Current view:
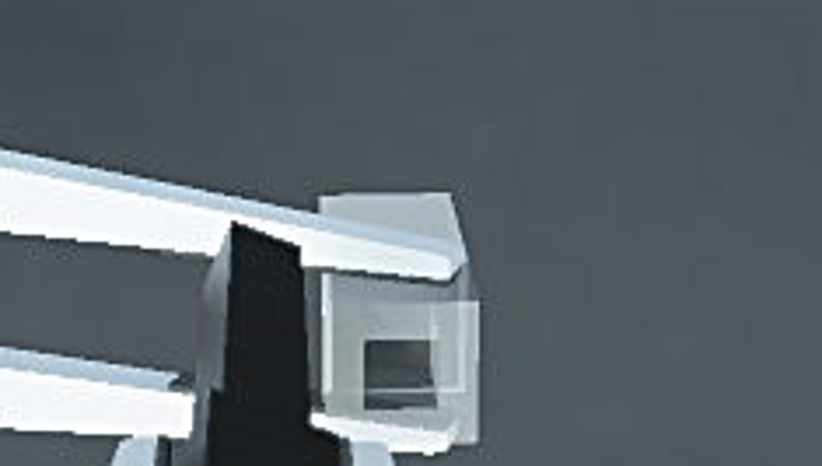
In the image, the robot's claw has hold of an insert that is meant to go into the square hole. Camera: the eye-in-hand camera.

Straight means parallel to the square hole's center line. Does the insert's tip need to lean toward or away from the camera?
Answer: It needs to lean away from the camera.
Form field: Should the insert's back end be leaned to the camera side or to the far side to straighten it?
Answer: The back end should be leaned 2.9° to the camera side.
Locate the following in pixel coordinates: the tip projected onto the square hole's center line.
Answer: (403, 395)
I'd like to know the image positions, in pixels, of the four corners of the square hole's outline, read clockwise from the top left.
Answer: (362, 340), (439, 339), (438, 408), (363, 409)
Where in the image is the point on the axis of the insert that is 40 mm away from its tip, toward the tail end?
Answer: (249, 421)
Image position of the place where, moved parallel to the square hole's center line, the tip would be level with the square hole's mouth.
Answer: (254, 248)
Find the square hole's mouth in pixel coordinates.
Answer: (400, 374)
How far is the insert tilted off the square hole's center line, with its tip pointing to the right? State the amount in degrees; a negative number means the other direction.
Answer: -1.4
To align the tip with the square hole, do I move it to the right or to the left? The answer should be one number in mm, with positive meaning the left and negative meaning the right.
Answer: -18
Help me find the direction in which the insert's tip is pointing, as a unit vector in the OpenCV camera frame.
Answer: [-0.01, -0.42, 0.91]
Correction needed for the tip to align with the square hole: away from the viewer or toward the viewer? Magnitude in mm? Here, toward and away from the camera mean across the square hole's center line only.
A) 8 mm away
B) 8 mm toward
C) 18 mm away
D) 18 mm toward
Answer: C
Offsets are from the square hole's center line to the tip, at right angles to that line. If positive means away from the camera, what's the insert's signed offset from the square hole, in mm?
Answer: -18 mm
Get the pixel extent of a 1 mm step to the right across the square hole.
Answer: 7.7
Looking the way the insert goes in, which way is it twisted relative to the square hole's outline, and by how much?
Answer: Clockwise, 24.1°
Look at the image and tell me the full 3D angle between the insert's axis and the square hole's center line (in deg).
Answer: 3.2°
